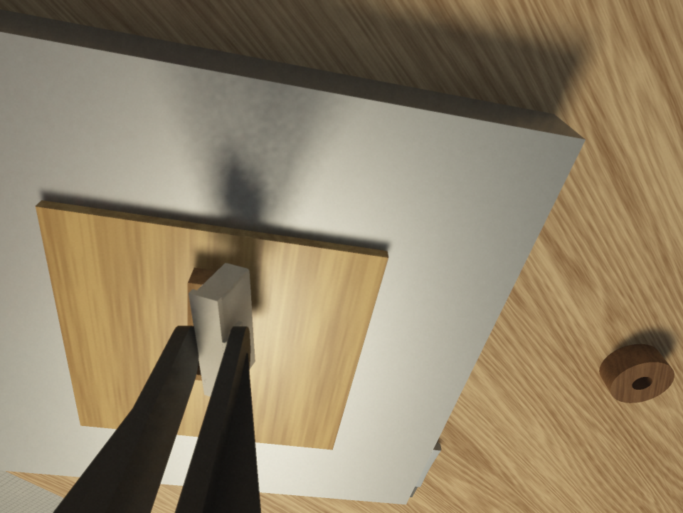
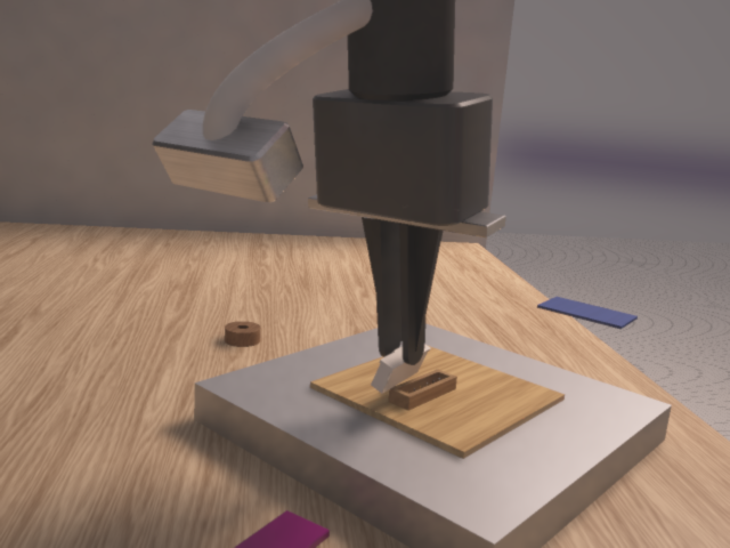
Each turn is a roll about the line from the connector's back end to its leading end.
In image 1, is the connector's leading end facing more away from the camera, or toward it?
Away
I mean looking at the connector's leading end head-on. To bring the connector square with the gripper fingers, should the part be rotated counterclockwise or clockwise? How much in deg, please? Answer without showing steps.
0°
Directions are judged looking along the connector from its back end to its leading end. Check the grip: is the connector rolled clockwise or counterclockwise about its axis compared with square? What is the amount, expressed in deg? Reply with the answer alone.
0°
